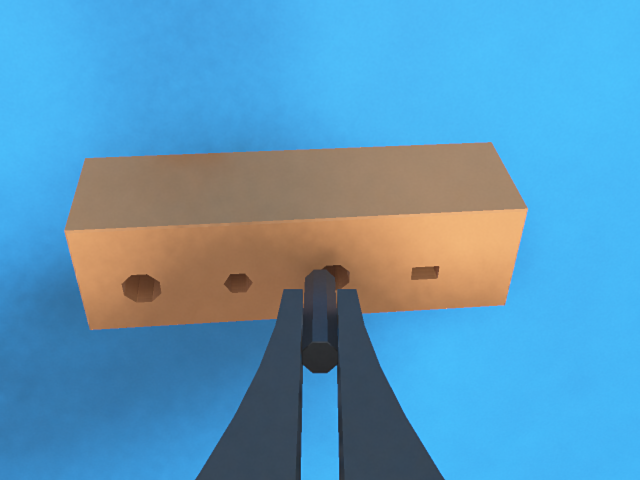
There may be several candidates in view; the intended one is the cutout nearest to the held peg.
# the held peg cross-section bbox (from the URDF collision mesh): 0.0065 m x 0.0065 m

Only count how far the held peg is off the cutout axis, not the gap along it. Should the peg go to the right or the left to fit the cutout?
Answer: It should go to the right.
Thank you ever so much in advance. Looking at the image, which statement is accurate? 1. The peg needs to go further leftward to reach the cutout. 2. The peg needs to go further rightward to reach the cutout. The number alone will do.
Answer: 2
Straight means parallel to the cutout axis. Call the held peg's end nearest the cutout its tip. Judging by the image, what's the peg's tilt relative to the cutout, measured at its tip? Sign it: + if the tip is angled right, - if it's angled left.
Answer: 3°
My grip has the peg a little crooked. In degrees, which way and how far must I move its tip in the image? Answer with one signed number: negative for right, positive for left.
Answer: 3°
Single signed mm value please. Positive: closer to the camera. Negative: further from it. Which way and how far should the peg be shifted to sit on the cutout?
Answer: -1.2
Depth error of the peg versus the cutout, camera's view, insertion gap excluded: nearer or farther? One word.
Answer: nearer
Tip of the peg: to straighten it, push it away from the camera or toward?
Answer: Toward
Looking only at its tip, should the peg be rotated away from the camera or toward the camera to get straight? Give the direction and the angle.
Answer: Toward the camera, 17°
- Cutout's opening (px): (332, 278)
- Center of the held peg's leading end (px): (319, 283)
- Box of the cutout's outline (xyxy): [315, 264, 349, 291]
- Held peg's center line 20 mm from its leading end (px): (319, 327)
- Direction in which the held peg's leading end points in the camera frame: [0.00, -0.37, 0.93]
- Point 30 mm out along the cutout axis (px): (350, 384)
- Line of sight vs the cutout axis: 42°
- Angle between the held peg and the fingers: 15°
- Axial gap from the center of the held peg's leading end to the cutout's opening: 2.2 mm
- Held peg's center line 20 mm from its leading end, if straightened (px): (330, 351)
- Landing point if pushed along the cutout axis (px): (318, 276)
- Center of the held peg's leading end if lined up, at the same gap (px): (333, 284)
